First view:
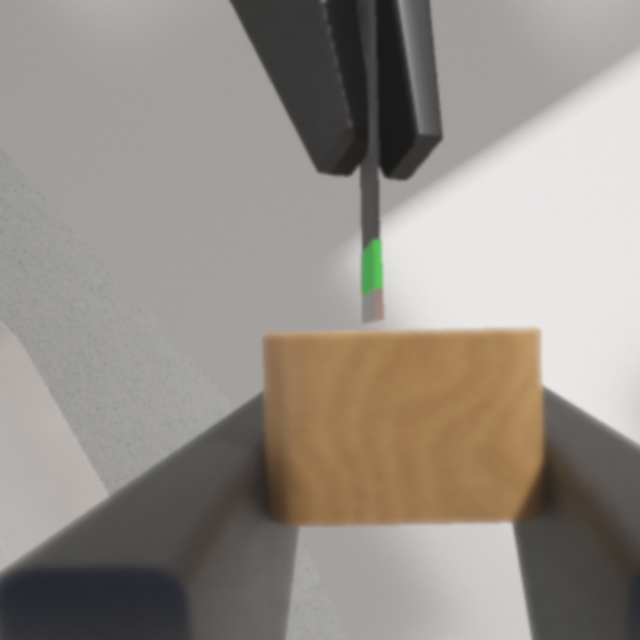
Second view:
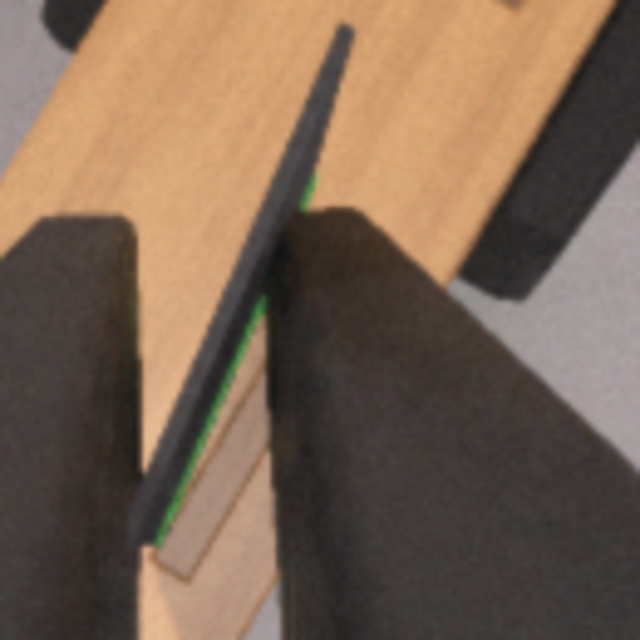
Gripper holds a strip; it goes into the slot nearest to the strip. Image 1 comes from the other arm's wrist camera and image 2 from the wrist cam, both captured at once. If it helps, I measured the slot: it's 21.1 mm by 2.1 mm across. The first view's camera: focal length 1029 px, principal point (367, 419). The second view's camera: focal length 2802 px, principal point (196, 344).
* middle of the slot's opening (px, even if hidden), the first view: (352, 336)
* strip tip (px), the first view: (372, 321)
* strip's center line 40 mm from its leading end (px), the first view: (365, 20)
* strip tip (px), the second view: (227, 368)
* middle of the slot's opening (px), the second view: (269, 398)
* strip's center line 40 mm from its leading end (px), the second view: (234, 304)
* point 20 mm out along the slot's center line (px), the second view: (278, 376)
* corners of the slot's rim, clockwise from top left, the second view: (351, 220), (384, 239), (186, 578), (152, 558)
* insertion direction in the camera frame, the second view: [0.00, 0.07, 1.00]
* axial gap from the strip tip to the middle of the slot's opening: 2 mm
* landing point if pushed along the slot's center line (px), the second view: (227, 371)
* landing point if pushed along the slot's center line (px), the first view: (372, 335)

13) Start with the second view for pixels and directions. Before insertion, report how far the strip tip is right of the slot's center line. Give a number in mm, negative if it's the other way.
-2

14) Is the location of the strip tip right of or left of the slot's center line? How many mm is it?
left, 2 mm

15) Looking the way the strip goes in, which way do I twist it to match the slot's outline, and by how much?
Clockwise, 7.0°

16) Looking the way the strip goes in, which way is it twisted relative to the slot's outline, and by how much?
Counterclockwise, 7.0°

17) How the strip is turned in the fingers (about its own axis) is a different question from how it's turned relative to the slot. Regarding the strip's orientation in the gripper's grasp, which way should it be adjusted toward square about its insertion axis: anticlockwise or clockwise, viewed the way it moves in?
Anticlockwise

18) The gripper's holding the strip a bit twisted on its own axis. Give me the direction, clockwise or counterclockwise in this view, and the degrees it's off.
Clockwise, 25.0°

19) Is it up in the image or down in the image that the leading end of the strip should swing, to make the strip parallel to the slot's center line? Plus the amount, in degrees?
0.0 degrees

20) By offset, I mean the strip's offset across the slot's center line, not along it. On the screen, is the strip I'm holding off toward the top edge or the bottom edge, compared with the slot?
top

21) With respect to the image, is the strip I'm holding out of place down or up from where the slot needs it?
up

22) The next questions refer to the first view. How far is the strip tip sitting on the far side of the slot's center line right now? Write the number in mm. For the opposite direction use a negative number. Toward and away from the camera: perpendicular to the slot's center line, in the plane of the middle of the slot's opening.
0
